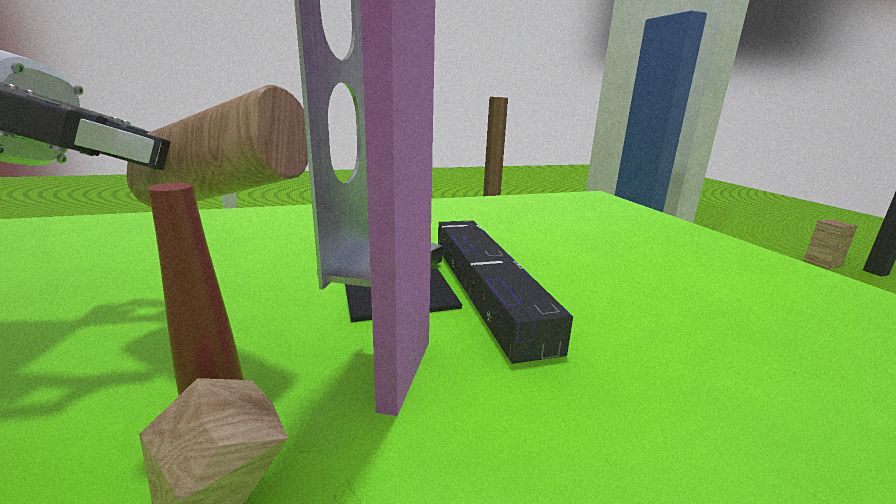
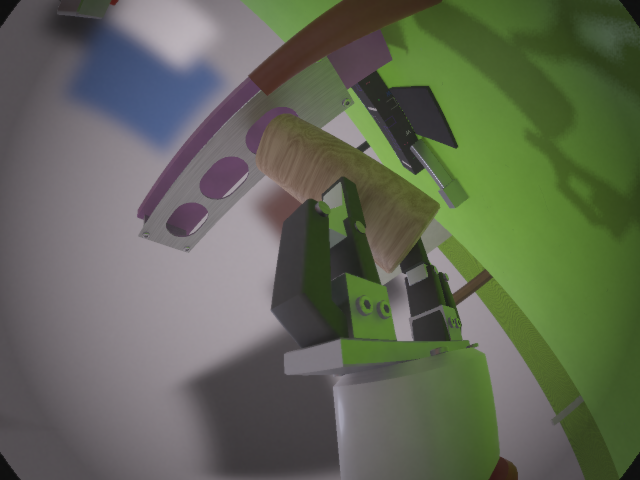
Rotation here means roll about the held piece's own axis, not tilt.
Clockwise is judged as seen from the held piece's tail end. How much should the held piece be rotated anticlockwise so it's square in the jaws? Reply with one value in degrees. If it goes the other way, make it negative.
-16.0
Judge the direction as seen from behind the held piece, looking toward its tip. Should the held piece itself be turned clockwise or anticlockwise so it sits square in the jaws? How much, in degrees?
Clockwise, 16.0°
